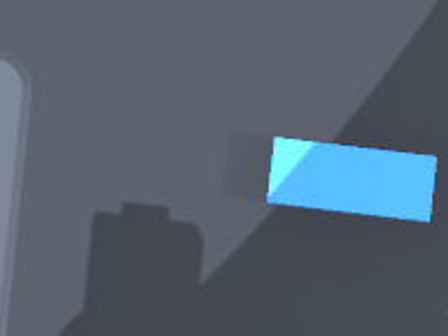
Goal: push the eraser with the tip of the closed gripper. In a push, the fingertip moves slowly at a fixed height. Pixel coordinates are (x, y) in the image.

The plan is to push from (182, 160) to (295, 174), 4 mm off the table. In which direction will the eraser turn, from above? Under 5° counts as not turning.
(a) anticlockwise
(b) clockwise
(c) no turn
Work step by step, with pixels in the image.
In the image, it goes mostly right.
The center of mass is at (351, 180).
The push's line passes through the center of mass.
Pushing right, through the center of mass, slides it with almost no turn.
Answer: c
